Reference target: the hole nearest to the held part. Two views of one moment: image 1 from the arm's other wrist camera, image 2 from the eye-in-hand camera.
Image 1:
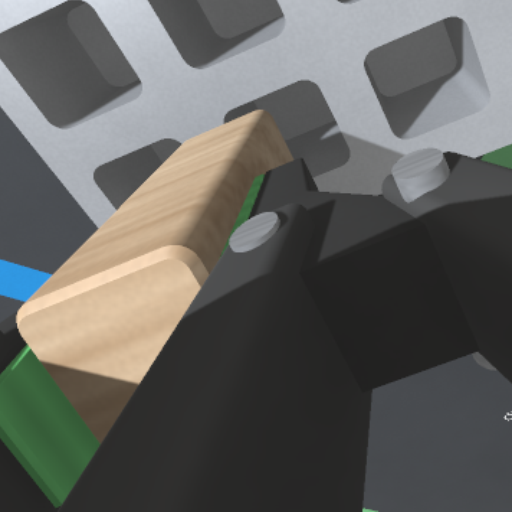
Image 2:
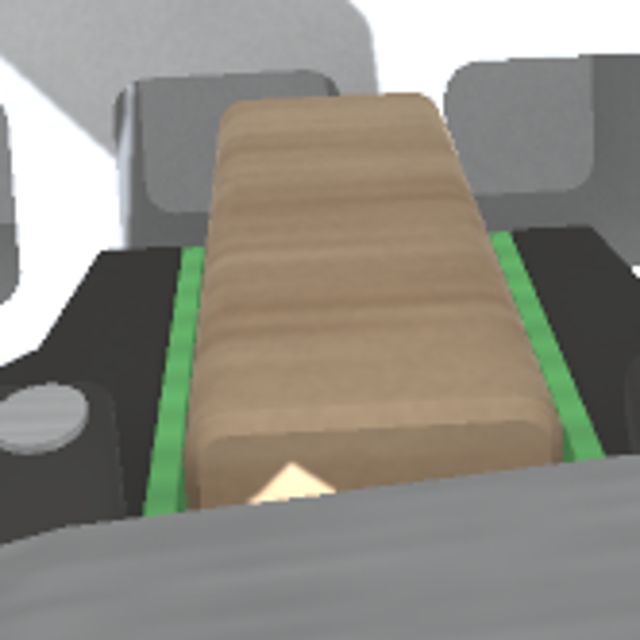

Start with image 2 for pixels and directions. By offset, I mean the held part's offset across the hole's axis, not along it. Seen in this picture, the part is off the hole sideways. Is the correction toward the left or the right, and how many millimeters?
Toward the left, 9.0 mm
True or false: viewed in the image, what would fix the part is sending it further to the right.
False
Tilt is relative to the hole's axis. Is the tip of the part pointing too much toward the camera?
Yes
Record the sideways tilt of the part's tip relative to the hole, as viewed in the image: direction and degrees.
Right, 1.7°
